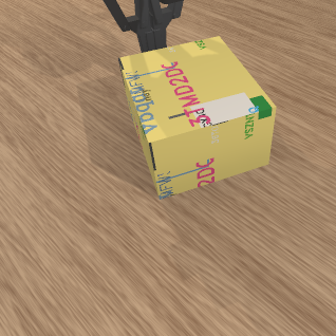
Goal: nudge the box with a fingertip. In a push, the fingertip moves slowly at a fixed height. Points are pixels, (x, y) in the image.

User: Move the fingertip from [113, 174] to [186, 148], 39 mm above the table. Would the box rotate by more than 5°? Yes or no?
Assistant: Yes
